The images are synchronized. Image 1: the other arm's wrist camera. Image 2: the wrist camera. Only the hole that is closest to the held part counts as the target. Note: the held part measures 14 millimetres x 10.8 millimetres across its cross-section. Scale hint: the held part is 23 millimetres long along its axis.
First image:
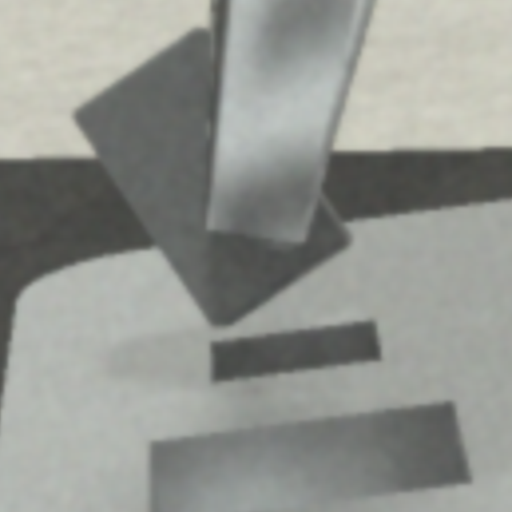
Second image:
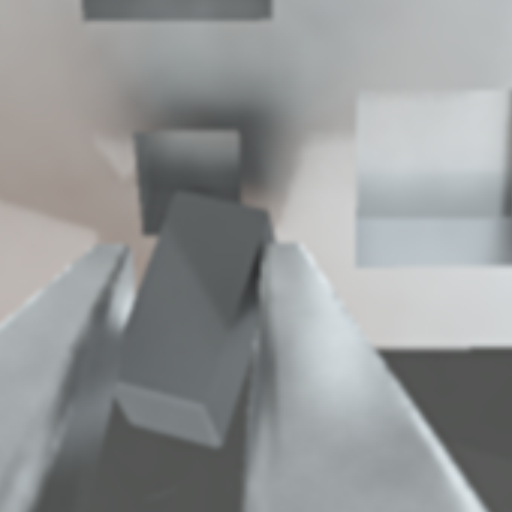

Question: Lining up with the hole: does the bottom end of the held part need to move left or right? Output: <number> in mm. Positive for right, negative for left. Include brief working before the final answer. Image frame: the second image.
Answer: Leading end at (231, 224), hole at (189, 184)
Gap along the axis ≈ 7.8 mm
Pushed straight in, it lands at (234, 183)
Its miss has a component of 45.3 px right
Scale that way ≈ 8.5 px/mm
Offset = 45.3 / 8.5 = 5.3 mm
So: -5.3
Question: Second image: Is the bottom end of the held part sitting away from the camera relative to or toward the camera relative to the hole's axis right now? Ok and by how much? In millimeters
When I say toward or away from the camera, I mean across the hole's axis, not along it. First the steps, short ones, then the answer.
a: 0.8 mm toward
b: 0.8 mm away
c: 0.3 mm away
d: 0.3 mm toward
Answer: The second image: leading end at (231, 224), hole at (189, 184)
The first image: leading end at (286, 286), hole at (294, 350)
Let g be the gap along the axis, d the offset away from the second image's camera, and s the offset to the right in the second image
s ≈ 5.3 mm
In the second image it looks 4.0 mm out along the axis: 0.61 g + 0.79 d - 0.02 s = 4.0
In the first image it looks 5.8 mm out along the axis: 0.95 g + 0.04 d - 0.3 s = 5.8
Solving: g = 7.8 mm, d = -0.8 mm
So: a
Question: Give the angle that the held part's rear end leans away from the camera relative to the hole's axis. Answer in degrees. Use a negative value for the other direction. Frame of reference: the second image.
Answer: 29
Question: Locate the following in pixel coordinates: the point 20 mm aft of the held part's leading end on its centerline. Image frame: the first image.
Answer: (160, 98)
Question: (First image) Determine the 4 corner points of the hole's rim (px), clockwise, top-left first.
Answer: (209, 341), (375, 319), (382, 360), (210, 383)
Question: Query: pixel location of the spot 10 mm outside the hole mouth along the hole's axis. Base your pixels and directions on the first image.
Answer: (279, 245)
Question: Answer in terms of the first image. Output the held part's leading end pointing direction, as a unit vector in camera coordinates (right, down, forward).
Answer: [0.56, 0.83, -0.06]
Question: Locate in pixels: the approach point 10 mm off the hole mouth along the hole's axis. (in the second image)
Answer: (182, 239)
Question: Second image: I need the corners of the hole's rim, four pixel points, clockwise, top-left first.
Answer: (132, 131), (238, 130), (243, 234), (142, 235)
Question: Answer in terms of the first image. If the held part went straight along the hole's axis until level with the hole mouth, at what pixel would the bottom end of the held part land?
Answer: (298, 368)
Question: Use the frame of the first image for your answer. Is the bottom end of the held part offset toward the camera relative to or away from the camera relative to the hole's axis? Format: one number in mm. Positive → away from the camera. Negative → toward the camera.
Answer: -5.4
